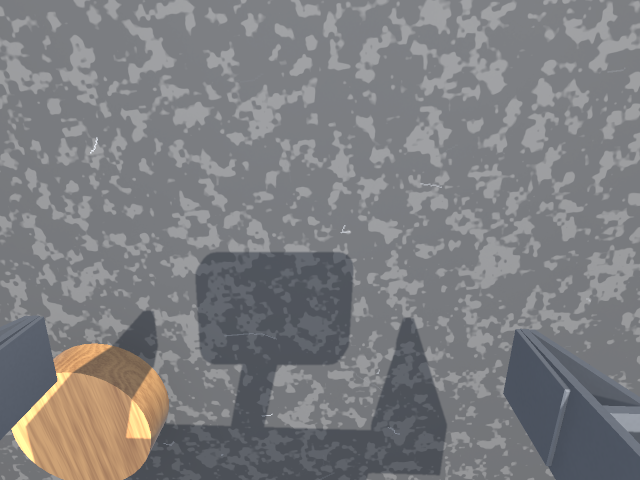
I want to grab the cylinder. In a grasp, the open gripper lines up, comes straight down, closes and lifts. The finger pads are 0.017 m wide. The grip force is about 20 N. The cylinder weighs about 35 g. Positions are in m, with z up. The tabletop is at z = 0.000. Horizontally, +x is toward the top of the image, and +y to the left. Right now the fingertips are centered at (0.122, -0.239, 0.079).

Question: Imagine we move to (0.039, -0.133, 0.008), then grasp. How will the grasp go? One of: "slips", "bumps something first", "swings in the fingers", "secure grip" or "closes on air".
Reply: secure grip

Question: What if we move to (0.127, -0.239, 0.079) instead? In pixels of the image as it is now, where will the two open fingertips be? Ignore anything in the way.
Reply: (47, 331) and (511, 343)
